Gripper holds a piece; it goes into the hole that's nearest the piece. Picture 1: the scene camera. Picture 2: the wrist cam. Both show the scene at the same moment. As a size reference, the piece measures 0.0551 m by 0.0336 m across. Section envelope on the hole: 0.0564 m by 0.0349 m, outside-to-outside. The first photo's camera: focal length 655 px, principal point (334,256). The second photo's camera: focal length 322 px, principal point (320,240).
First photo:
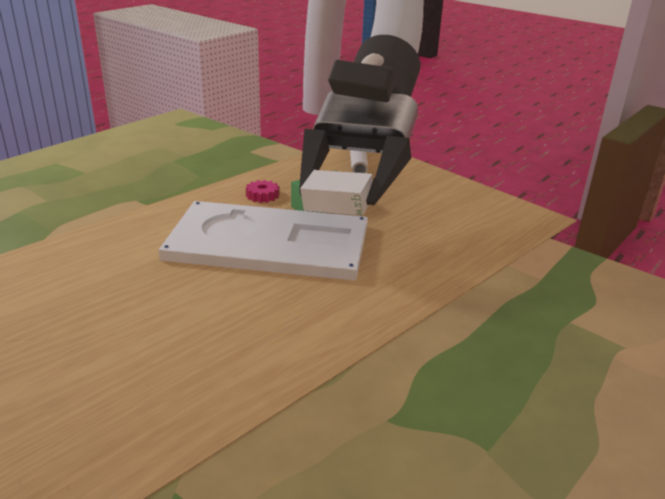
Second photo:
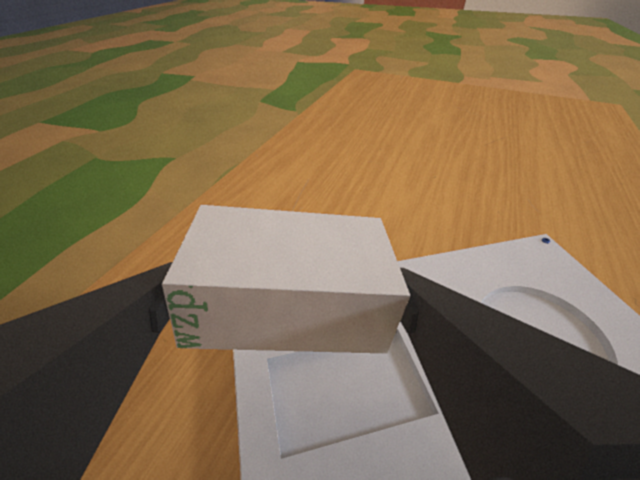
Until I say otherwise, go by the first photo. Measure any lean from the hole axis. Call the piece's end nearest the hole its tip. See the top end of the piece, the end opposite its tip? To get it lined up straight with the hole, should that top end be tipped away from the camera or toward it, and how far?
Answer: Away from the camera, 4 degrees.
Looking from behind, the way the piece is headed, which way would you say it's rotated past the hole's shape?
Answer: Clockwise.
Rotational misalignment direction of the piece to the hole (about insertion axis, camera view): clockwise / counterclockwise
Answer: clockwise
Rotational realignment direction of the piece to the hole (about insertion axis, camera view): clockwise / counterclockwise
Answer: counterclockwise
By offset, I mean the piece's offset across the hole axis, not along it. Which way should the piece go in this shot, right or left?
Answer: It should go left.
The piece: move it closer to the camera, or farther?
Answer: Farther
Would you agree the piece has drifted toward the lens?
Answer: Yes
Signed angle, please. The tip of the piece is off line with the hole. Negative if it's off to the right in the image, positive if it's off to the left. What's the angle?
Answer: -8°
